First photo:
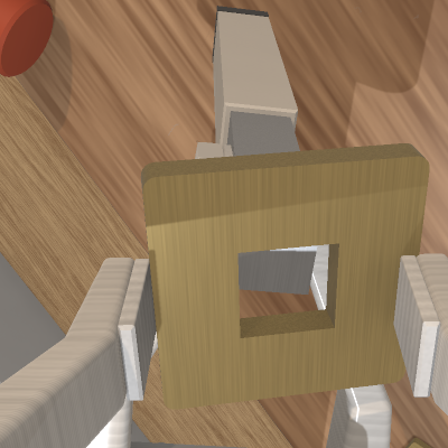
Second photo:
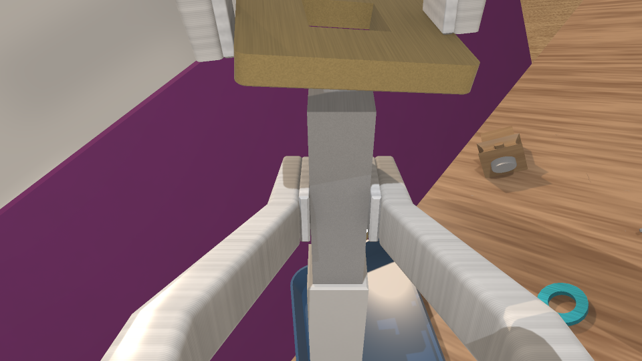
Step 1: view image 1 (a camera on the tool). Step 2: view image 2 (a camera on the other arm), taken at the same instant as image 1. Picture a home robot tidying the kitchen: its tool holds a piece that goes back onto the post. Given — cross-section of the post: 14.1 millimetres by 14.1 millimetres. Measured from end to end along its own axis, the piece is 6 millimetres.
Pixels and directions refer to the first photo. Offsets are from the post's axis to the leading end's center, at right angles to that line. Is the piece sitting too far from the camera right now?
No

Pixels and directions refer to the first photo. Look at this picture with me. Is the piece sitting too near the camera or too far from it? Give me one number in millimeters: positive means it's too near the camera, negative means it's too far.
+3 mm

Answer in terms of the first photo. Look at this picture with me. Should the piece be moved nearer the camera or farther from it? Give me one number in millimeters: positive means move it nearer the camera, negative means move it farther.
-3 mm

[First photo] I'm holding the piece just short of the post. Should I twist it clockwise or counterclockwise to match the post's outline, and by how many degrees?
Clockwise, 8 degrees.

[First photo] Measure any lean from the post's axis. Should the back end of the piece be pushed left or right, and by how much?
Left, 7°

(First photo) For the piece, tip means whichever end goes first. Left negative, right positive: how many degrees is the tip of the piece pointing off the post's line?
-7°

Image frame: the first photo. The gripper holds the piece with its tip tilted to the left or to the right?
The tip is tilted to the left.
